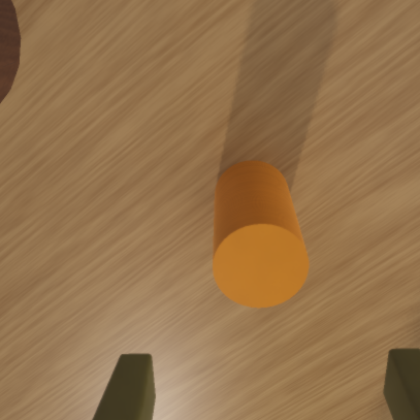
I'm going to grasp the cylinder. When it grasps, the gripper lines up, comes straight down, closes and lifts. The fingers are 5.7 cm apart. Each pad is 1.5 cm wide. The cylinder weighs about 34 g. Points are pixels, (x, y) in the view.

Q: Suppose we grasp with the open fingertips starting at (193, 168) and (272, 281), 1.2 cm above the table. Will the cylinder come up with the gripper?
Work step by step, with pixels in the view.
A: Way in: clear.
The fingers overlap it by 4.5 cm from their tips.
Width at the pads: 2.7 cm
Once gripped, the pads press on it about 15° from head-on.
Weight: about 34 g
Center of mass: (255, 226), 1.0 cm horizontally from the middle of where it's gripped
The pads can hold that.
Answer: Yes
